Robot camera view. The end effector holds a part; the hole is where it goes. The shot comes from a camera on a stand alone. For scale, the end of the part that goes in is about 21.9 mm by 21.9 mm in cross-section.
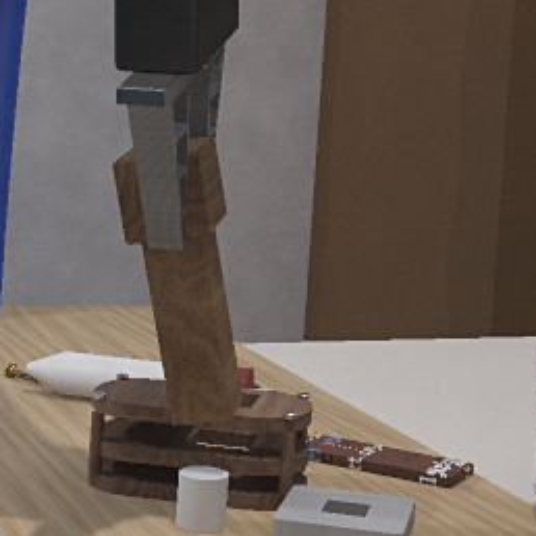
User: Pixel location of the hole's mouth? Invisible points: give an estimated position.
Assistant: (226, 398)
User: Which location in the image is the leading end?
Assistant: (208, 411)
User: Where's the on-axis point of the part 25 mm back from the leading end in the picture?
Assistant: (197, 344)
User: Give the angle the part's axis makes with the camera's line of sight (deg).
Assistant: 72.1
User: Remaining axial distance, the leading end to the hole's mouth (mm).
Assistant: 4.6 mm
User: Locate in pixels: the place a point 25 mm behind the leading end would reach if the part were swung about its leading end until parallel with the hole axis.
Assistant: (212, 342)
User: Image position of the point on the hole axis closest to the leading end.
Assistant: (226, 386)
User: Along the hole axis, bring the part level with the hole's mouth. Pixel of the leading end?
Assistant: (207, 424)
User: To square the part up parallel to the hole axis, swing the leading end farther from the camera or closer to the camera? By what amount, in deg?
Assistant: 5.0 deg closer
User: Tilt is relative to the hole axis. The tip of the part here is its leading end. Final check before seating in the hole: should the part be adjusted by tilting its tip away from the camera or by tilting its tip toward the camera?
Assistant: It should be adjusted by tilting its tip 5.0° toward the camera.
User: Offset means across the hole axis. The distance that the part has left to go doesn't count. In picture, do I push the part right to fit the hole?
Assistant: Yes
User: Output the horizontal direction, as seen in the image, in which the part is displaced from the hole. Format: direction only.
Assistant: left
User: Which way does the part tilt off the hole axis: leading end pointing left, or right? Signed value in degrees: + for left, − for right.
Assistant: -13.0
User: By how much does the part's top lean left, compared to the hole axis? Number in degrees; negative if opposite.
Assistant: 13.0
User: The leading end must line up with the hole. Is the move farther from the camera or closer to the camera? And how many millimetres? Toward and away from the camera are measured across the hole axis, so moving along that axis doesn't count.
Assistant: Hard to tell from this view: probably between 36.0 mm farther and 51.0 mm farther. I'd look again from closer, or from another side.
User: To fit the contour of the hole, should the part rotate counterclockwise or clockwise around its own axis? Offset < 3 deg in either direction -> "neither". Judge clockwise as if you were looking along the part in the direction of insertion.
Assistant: neither
